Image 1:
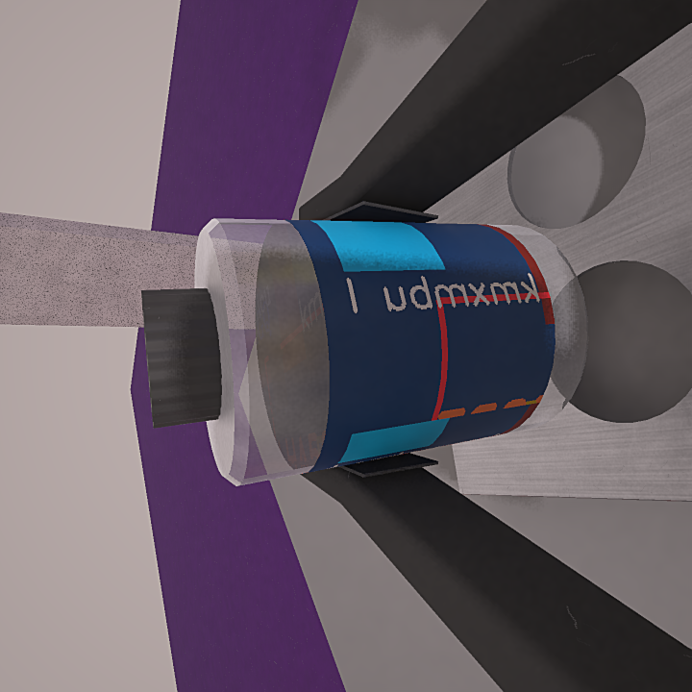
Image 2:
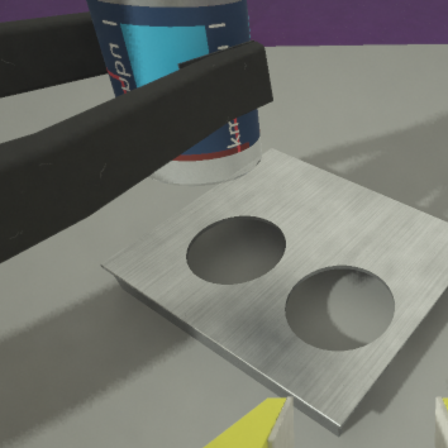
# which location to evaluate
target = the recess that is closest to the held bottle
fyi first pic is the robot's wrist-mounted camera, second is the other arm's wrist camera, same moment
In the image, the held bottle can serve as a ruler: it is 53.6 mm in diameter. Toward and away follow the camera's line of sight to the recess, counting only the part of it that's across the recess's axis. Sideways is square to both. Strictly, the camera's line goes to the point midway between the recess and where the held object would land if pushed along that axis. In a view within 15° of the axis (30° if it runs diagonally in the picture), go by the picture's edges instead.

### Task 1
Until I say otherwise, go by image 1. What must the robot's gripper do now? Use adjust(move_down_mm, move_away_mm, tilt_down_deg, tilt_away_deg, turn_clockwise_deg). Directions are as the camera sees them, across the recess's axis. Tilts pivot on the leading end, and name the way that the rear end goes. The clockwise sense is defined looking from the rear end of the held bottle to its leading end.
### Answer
adjust(3.5, 4.6, -5, -8, 0)
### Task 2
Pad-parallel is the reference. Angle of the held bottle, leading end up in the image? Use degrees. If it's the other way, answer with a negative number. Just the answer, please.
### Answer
5
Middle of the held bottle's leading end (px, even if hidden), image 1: [507, 328]
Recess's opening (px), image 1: [612, 341]
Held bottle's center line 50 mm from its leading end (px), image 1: [334, 343]
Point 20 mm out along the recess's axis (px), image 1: [578, 341]
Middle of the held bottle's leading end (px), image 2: [201, 160]
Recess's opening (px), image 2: [236, 247]
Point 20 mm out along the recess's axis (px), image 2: [228, 220]
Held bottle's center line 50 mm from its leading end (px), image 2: [176, 32]
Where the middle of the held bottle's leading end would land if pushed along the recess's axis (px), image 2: [232, 254]
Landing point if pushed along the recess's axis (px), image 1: [627, 331]
